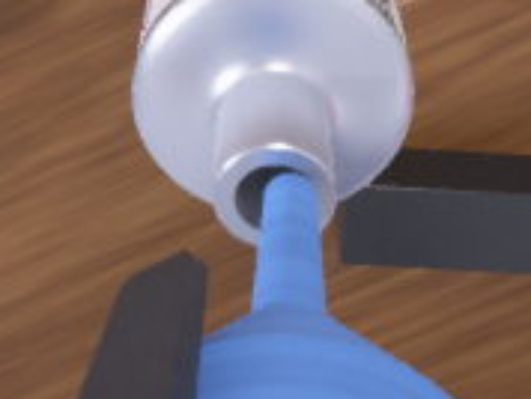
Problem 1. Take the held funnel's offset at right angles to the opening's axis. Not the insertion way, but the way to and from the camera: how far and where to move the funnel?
1.6 mm farther from the camera
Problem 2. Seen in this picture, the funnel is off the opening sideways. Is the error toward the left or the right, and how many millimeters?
Toward the right, 2.6 mm
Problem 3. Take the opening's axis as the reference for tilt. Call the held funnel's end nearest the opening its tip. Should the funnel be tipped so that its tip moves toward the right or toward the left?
Its tip should move toward the left.
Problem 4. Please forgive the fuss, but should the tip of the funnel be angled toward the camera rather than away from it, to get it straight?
Yes
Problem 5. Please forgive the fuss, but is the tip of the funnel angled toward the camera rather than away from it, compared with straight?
No
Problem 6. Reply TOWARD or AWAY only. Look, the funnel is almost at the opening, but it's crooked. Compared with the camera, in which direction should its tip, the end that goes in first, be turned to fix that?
TOWARD
